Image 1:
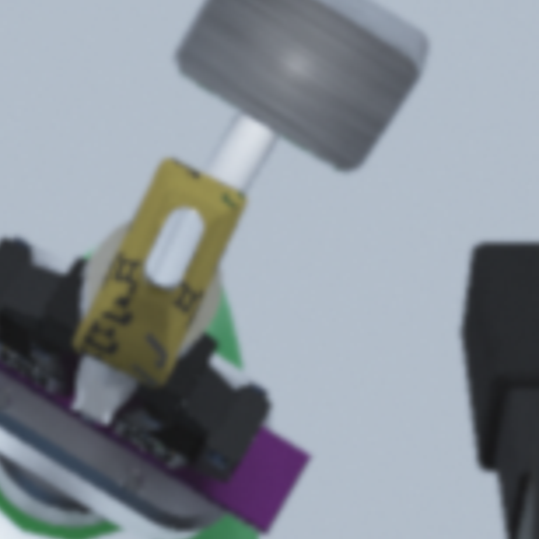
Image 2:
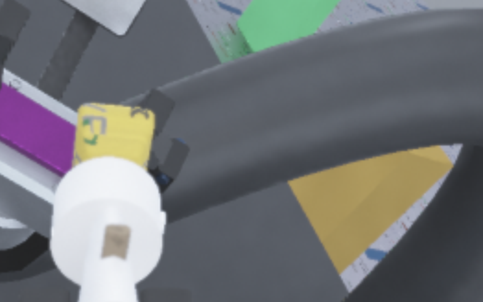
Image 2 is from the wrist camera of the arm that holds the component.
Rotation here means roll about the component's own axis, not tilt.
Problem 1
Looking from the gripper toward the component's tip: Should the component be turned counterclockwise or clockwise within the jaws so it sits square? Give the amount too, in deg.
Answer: Counterclockwise, 7°
